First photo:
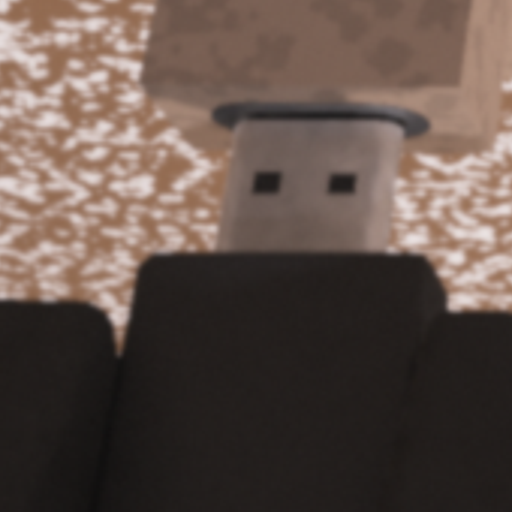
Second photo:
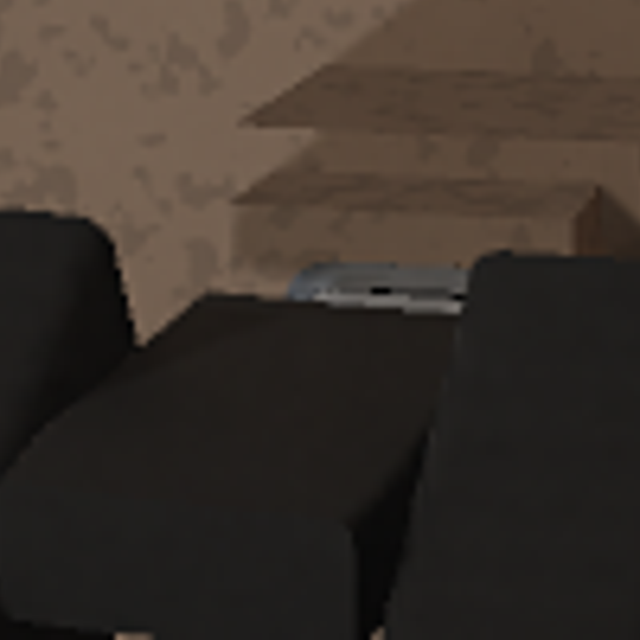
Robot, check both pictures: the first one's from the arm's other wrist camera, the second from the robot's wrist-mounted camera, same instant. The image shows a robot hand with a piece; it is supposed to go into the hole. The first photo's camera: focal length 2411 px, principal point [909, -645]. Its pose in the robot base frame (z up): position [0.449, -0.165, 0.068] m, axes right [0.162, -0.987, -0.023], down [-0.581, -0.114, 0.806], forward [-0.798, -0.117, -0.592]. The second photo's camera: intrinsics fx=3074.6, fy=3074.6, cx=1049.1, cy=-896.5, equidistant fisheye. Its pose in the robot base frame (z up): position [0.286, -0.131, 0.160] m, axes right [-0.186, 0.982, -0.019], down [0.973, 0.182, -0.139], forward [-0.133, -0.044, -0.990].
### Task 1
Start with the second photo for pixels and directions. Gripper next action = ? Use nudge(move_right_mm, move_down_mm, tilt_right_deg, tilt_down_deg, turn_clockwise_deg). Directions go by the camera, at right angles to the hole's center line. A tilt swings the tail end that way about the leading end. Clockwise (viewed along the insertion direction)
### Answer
nudge(0.0, 0.0, 1, -2, -1)
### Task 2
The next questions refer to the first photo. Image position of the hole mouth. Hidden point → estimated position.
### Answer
[321, 120]
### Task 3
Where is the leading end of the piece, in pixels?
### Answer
[320, 124]
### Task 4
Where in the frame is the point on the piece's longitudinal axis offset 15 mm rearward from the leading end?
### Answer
[269, 447]
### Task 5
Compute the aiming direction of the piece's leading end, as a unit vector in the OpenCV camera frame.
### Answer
[0.00, -0.79, 0.61]
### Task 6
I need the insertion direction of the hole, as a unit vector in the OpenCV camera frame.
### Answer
[0.02, -0.81, 0.59]
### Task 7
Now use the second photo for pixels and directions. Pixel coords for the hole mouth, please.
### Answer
[401, 319]
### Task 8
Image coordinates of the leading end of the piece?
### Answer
[400, 320]
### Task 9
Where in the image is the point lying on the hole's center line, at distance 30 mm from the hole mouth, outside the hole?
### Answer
[212, 522]
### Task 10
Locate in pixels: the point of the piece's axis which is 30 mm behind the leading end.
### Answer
[196, 544]
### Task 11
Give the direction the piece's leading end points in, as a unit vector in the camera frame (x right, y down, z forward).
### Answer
[0.04, 0.11, 0.99]
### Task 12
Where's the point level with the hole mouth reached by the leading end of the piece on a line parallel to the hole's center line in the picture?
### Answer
[401, 318]
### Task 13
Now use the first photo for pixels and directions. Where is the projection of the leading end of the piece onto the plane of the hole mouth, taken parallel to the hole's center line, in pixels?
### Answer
[321, 120]
